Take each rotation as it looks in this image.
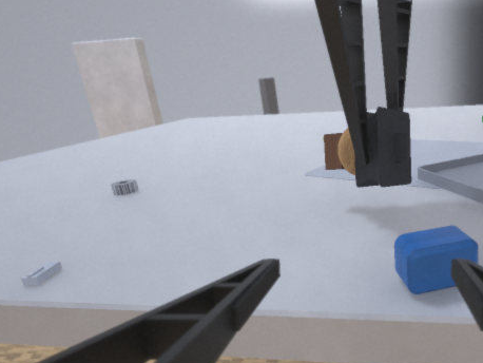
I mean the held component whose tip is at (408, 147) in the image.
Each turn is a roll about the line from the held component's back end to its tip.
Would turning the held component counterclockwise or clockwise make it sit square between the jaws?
Counterclockwise
